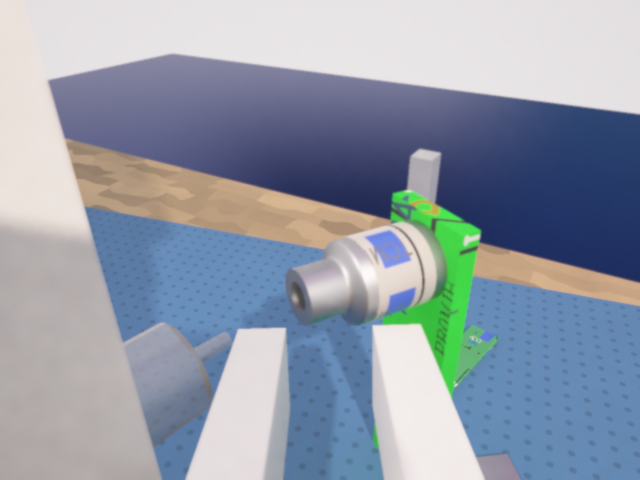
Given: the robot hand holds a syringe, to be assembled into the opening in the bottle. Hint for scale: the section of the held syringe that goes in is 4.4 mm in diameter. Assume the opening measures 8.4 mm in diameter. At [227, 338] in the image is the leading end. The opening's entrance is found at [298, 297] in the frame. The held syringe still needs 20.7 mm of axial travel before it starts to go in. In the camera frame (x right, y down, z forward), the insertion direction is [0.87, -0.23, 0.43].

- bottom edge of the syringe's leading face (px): [231, 344]
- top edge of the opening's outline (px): [293, 282]
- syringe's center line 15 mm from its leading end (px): [174, 371]
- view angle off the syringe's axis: 65 deg
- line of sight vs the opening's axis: 69 deg
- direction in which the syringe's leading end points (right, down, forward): [0.68, -0.37, 0.63]
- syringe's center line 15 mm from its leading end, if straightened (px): [165, 358]
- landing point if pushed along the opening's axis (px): [304, 313]

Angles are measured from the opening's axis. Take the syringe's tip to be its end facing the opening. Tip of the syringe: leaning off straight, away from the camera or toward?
Away

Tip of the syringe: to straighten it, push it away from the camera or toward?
Toward

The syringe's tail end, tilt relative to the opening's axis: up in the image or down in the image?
down

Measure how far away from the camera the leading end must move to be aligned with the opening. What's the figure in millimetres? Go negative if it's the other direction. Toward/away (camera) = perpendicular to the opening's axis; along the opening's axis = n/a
0.7
